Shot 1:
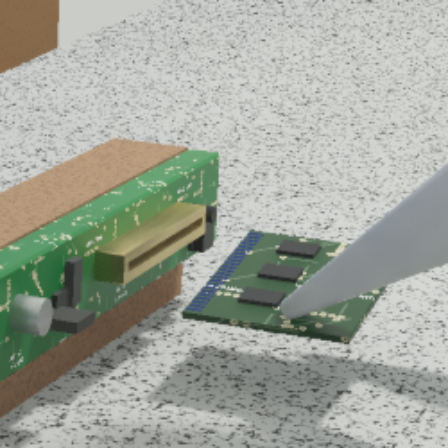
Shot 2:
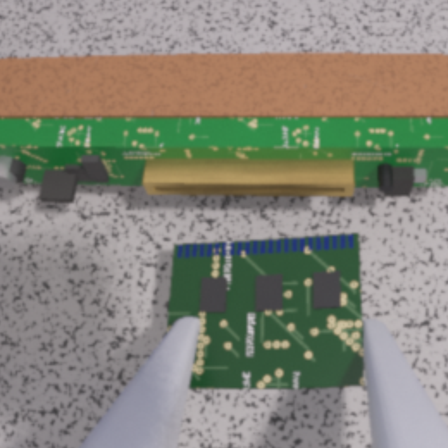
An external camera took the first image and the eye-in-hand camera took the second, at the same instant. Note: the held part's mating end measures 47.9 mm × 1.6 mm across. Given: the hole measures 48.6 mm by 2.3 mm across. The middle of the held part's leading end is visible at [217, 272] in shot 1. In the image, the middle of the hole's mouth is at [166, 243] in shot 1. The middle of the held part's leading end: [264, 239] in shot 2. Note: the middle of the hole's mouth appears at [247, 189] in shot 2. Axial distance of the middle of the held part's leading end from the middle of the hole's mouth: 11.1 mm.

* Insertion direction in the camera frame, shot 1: [-0.91, -0.08, 0.41]

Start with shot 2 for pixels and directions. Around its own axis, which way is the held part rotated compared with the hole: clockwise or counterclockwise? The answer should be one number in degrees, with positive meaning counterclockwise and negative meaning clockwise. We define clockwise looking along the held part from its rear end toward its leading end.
+10
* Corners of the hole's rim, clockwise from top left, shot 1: [128, 262], [202, 216], [201, 226], [127, 272]
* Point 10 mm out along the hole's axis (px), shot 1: [208, 249]
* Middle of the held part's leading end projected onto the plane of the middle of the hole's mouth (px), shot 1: [171, 265]
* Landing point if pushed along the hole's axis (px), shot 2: [265, 200]

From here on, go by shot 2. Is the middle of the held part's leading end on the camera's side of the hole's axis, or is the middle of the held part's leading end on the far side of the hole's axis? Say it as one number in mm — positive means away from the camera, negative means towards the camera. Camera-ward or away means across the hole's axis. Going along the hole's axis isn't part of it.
+5.7

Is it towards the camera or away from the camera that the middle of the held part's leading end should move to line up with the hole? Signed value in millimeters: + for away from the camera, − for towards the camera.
-5.7
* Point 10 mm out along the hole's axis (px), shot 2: [246, 226]
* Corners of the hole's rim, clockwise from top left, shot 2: [152, 186], [344, 188], [344, 192], [154, 190]

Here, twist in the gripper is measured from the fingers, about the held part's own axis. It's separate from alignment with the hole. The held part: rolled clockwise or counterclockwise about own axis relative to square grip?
Counterclockwise
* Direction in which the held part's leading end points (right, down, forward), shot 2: [-0.01, -0.84, 0.54]
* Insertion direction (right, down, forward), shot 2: [0.00, -0.84, 0.54]
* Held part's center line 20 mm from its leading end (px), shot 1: [301, 284]

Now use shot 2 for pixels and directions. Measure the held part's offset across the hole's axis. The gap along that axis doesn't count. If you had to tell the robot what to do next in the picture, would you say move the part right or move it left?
I'd say move it left.

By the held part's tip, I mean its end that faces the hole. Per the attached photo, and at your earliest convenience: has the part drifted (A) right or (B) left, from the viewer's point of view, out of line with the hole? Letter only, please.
A
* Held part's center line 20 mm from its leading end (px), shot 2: [262, 316]
